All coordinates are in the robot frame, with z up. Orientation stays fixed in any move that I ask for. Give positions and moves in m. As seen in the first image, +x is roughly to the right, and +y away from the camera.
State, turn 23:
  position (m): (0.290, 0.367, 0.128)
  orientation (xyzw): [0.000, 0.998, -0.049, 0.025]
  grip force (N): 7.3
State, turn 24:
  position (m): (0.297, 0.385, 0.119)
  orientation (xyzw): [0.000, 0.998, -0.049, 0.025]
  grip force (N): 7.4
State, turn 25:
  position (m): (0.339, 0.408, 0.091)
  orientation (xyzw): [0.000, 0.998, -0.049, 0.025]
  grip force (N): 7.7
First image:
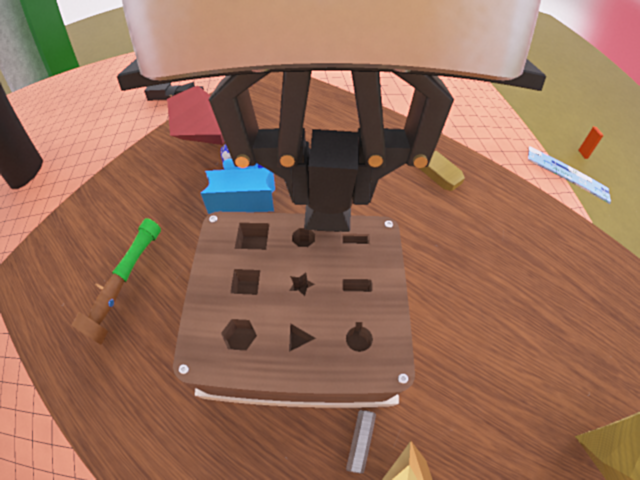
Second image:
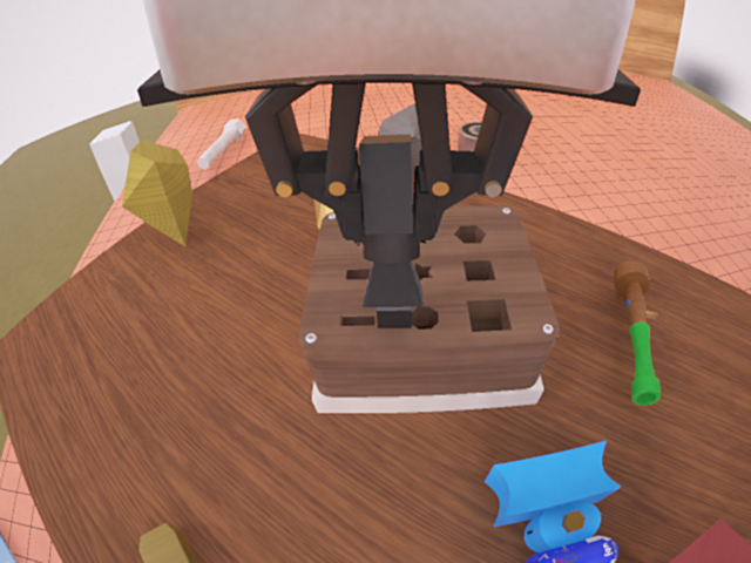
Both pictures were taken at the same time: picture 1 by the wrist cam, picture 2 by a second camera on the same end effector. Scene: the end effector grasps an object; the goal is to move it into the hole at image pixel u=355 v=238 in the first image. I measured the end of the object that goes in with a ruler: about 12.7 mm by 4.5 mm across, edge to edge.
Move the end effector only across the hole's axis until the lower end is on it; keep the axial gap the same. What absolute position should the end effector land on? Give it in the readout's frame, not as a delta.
(0.353, 0.403, 0.091)
